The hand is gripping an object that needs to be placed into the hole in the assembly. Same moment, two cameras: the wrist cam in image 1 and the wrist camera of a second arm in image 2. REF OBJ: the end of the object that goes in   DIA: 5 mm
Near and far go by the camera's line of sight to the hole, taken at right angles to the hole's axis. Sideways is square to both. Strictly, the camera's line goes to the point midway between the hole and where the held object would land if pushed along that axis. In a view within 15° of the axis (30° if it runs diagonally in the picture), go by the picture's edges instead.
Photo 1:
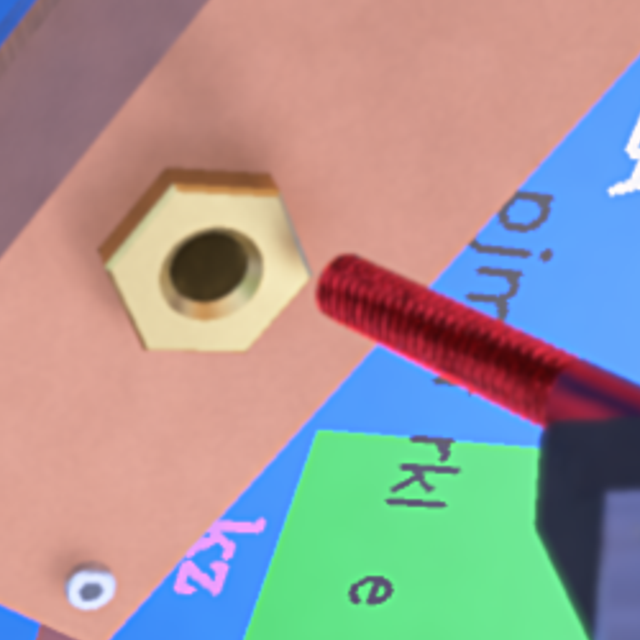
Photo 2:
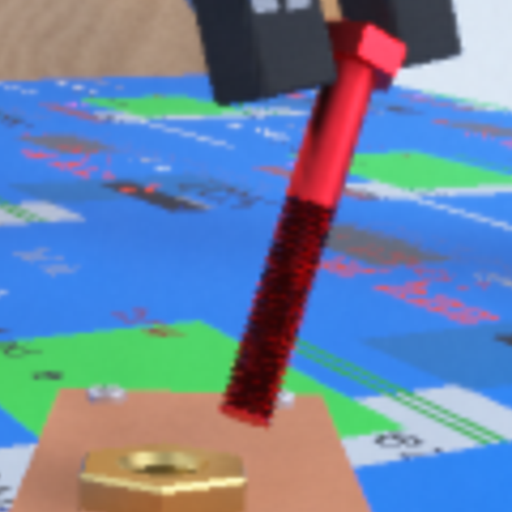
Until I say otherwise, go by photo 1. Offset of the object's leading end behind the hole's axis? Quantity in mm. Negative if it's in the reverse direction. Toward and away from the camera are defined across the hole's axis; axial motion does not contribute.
4.0

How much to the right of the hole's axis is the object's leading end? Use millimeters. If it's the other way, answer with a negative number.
7.6

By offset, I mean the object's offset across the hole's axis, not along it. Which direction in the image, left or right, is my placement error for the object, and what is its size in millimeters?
Right, 7.6 mm

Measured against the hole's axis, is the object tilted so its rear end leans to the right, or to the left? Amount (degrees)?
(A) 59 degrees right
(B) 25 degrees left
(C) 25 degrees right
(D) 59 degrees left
C

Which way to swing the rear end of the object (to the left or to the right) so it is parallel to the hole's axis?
Left
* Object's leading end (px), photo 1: (338, 284)
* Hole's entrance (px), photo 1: (211, 274)
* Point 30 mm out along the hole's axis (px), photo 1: (347, 567)
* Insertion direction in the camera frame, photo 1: [-0.19, -0.42, 0.89]
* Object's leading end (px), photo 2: (243, 419)
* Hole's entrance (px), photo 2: (163, 463)
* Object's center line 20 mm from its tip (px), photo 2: (310, 205)
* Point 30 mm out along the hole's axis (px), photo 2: (171, 96)
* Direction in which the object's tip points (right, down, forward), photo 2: [-0.31, 0.94, -0.14]
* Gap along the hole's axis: 2.7 mm
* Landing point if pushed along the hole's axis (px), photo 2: (242, 450)
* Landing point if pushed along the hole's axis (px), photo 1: (326, 265)

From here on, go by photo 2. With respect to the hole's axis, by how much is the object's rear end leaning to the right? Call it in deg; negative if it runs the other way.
16

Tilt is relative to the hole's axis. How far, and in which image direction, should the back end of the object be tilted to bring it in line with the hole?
16° to the left
